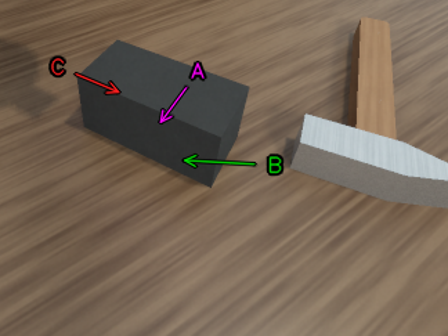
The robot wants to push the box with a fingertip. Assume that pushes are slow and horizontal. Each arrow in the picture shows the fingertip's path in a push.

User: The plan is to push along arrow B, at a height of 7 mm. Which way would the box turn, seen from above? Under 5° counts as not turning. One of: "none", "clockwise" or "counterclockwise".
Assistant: clockwise
